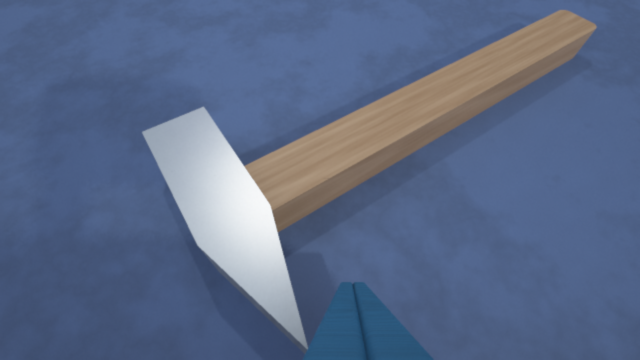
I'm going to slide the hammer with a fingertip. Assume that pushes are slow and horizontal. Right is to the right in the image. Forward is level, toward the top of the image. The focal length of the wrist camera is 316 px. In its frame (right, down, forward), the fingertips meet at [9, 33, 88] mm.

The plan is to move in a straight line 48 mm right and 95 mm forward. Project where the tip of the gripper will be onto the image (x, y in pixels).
[448, 77]

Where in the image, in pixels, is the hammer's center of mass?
[259, 189]

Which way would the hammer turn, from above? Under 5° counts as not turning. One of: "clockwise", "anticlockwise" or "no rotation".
anticlockwise

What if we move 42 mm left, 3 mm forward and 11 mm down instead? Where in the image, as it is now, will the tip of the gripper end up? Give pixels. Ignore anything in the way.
[211, 297]
